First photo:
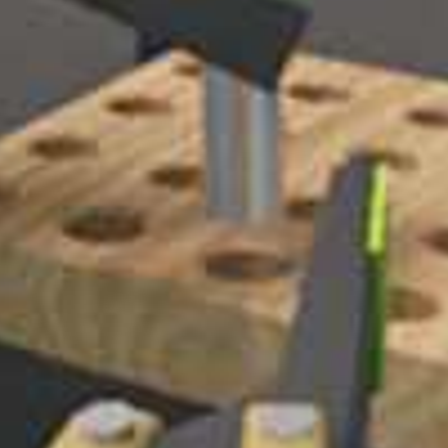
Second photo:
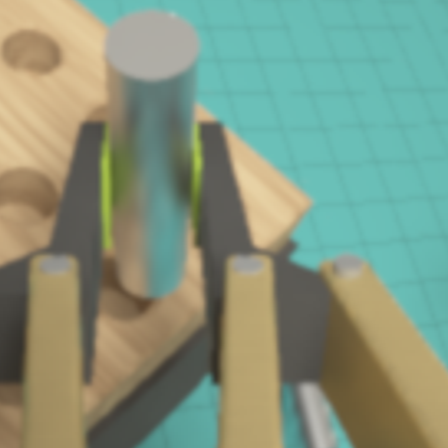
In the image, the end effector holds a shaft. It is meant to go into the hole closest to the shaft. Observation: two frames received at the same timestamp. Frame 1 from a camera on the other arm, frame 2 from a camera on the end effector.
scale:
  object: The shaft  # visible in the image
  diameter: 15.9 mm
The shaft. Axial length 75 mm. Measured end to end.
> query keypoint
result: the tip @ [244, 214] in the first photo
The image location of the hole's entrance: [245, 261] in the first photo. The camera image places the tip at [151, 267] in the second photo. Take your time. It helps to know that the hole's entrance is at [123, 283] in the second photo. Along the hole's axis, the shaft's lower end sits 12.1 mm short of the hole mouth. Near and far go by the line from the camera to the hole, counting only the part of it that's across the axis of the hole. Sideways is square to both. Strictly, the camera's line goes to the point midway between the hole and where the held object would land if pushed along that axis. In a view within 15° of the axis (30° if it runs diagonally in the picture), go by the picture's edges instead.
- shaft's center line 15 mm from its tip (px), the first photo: [242, 139]
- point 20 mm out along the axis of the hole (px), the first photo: [248, 169]
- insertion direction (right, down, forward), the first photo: [-0.07, 0.95, 0.31]
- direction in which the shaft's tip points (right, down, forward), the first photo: [0.00, 0.99, 0.11]
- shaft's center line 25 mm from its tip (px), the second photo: [151, 208]
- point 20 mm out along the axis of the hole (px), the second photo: [140, 242]
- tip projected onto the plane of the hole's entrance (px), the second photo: [140, 291]
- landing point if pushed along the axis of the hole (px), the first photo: [242, 270]
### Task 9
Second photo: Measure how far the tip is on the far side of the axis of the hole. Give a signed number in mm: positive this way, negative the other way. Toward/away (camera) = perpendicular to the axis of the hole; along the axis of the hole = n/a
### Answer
0
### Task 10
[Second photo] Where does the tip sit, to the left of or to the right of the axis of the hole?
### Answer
right
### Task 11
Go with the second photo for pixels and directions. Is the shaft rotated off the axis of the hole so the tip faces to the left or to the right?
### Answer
right
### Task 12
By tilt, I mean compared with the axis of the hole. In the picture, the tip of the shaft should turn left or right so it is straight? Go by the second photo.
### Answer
left
